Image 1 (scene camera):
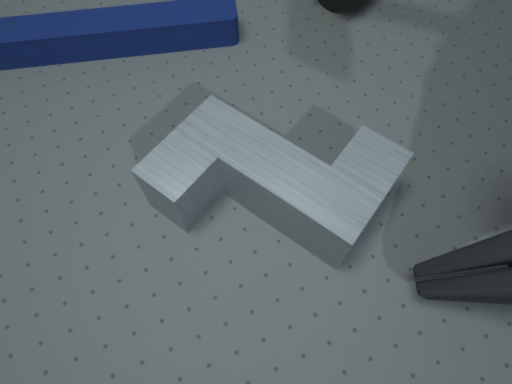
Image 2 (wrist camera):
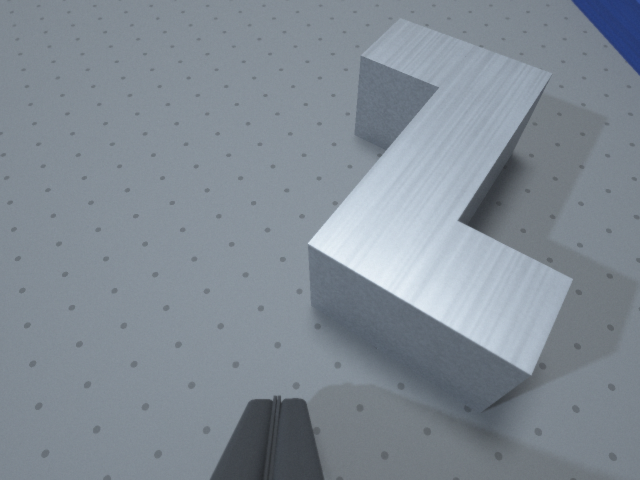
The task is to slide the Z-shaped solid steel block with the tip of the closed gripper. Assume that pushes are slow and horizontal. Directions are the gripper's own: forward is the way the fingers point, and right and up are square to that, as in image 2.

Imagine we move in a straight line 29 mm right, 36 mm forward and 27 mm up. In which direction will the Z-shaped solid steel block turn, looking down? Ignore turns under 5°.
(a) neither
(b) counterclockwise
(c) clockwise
a
